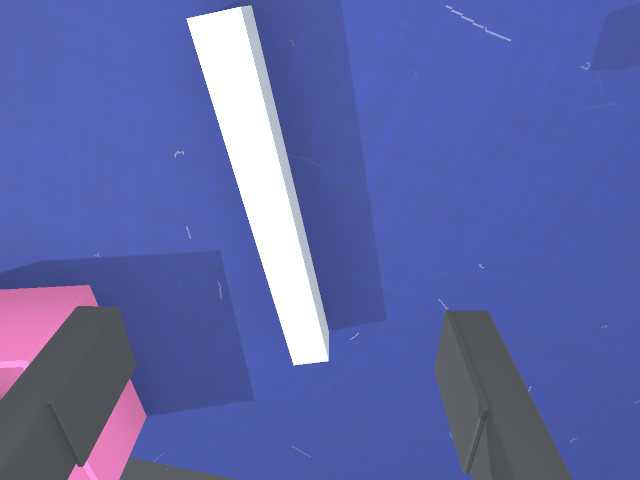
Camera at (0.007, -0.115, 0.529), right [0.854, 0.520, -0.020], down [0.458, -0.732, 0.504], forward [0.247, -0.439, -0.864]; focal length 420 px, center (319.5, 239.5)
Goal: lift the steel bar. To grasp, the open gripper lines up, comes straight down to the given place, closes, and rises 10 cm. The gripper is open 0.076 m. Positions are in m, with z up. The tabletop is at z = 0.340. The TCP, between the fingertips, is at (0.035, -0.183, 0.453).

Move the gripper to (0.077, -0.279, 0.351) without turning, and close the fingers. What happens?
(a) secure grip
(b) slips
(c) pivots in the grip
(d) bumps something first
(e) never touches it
c

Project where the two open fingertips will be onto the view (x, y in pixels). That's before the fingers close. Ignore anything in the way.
(217, 348) and (348, 349)

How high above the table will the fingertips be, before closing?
0.011 m
